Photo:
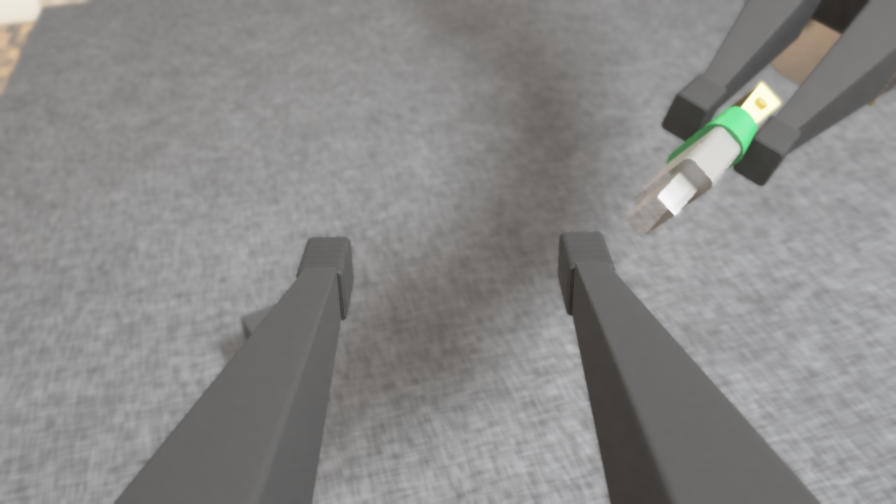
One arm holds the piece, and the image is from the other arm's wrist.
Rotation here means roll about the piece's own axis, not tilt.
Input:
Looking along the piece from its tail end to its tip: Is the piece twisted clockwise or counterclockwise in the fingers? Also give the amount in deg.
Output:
counterclockwise, 20.3°
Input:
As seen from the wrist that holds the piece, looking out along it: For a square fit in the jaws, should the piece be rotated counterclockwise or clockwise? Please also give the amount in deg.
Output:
clockwise, 20.3°
